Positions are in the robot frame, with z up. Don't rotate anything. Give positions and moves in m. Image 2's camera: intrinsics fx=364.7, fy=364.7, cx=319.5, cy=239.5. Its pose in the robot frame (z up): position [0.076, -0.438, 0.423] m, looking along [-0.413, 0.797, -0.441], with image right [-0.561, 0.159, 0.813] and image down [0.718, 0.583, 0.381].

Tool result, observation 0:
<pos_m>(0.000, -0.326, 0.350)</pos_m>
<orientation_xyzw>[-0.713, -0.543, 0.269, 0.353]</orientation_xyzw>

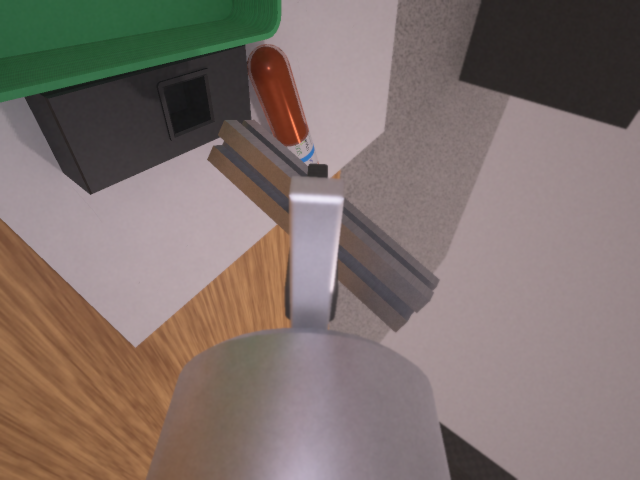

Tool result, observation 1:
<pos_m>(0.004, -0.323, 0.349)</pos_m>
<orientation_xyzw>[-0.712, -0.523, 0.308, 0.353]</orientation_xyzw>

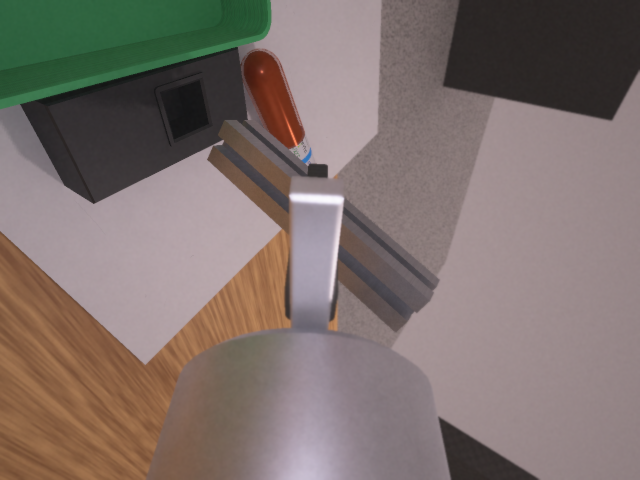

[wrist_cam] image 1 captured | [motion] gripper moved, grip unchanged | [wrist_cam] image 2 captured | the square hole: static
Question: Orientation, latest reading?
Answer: [-0.712, -0.523, 0.308, 0.353]
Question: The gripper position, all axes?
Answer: (0.004, -0.323, 0.349)
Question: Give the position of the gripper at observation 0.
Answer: (0.000, -0.326, 0.350)
